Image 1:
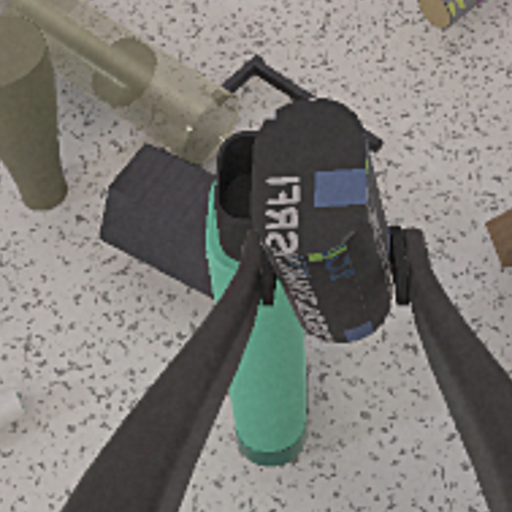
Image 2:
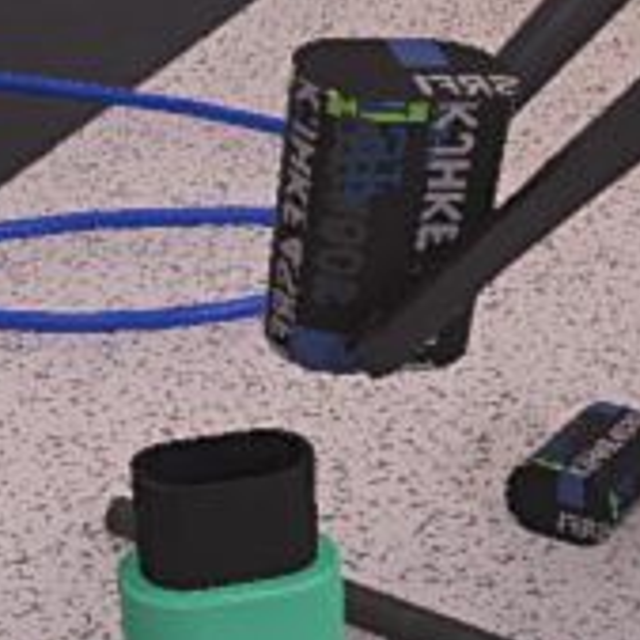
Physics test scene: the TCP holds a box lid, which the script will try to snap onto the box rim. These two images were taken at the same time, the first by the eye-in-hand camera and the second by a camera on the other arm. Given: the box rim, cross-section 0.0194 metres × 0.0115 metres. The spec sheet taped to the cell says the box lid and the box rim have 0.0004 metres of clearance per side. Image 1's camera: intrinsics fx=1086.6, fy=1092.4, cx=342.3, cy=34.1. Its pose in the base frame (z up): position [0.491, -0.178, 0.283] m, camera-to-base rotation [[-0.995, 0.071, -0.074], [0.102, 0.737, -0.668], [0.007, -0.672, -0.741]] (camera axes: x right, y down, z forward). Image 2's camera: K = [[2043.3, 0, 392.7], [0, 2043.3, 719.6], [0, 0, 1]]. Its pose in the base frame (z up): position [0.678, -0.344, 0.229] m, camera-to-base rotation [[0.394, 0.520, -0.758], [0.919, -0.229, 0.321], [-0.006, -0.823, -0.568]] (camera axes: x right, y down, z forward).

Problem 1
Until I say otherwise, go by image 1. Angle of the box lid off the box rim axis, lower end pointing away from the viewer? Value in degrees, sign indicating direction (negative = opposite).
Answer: 5.4

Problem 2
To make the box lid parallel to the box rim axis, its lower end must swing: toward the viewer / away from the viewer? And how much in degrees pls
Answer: Toward, 5.4°

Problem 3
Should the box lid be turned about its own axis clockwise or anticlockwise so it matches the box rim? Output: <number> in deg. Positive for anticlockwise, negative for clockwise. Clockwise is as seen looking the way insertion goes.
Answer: 0.2

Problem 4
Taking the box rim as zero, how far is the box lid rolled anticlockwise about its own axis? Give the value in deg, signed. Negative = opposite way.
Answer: -0.2

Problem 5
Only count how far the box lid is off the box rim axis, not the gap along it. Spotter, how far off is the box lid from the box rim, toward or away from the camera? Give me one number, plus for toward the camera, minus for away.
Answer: +21 mm

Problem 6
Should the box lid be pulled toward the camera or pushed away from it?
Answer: pushed

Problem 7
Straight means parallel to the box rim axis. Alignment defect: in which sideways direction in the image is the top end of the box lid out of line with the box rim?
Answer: Left

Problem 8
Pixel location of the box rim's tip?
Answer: (249, 175)

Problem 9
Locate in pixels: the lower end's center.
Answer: (342, 270)

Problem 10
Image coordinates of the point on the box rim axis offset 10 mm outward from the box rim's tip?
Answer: (245, 140)

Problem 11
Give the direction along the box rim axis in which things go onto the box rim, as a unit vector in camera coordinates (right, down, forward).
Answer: [-0.01, 0.67, 0.74]

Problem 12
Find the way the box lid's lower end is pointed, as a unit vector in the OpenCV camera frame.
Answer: [0.14, 0.58, 0.80]

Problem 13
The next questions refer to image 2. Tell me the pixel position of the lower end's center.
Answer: (365, 337)

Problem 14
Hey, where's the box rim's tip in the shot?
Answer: (222, 458)

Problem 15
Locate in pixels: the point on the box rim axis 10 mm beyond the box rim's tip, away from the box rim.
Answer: (217, 369)

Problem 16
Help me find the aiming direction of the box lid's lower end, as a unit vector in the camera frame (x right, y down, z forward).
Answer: [-0.14, 0.75, 0.65]

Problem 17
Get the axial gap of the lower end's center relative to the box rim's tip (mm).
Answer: 4 mm

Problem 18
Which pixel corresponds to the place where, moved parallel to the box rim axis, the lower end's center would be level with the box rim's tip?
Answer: (366, 370)

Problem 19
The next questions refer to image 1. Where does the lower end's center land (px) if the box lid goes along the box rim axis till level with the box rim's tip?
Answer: (342, 283)
